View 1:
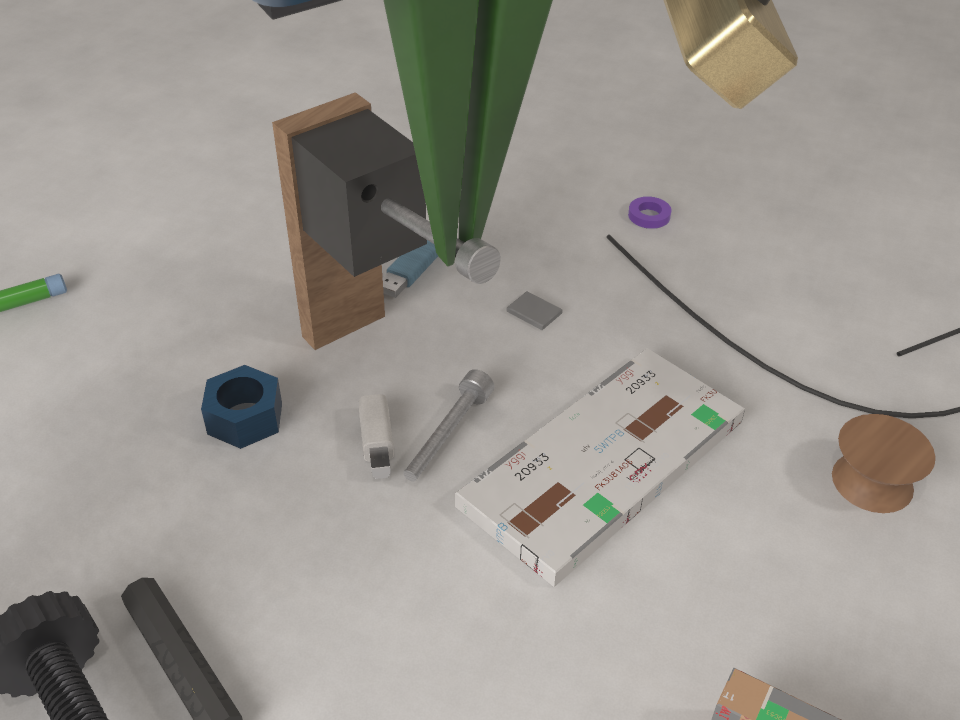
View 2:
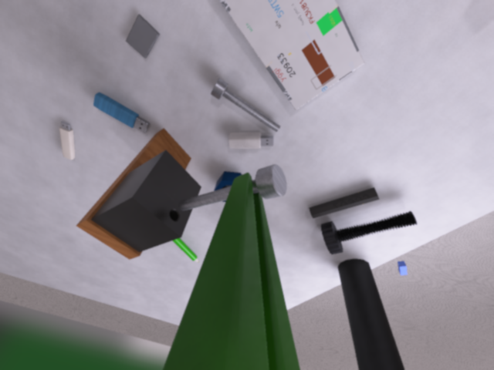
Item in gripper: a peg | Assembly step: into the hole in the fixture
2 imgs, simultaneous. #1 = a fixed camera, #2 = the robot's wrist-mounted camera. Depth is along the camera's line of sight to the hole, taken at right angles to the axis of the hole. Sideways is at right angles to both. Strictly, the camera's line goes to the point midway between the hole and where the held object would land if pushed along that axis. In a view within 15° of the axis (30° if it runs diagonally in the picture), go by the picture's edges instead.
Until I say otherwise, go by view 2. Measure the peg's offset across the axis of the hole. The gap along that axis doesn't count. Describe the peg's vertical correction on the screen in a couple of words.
Move it down

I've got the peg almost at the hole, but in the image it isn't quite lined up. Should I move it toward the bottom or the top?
bottom

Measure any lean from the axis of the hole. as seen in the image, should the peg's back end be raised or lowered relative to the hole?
it should be raised.

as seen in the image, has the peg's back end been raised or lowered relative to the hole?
it's been lowered.

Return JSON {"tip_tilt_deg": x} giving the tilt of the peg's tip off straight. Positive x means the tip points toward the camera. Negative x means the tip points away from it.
{"tip_tilt_deg": -8}
